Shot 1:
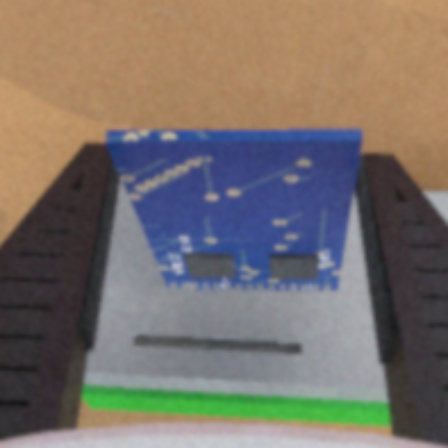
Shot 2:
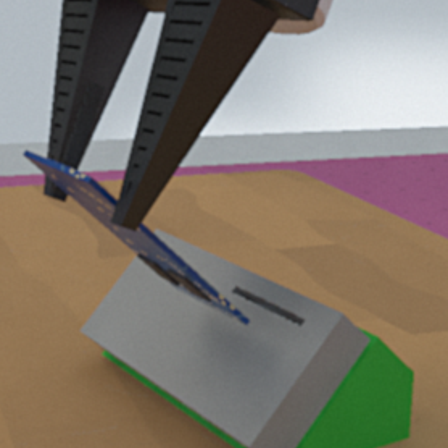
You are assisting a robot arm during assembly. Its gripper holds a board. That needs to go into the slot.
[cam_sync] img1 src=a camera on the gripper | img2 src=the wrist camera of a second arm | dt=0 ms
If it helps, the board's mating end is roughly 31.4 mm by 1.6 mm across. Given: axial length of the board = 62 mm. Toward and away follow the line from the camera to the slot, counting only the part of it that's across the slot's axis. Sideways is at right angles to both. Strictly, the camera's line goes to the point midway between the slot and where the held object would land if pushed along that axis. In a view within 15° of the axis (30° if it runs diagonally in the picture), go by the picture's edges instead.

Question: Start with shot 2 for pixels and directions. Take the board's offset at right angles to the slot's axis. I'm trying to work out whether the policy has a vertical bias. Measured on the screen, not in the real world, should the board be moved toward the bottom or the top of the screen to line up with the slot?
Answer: Top

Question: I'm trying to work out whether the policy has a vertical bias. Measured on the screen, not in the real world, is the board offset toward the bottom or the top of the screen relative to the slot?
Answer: Bottom

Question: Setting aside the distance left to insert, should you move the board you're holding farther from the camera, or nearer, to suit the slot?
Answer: Nearer

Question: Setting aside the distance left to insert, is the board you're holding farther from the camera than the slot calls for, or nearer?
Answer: Farther

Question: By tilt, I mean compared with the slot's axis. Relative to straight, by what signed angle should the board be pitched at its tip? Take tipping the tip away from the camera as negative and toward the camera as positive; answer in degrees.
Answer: +3.3°
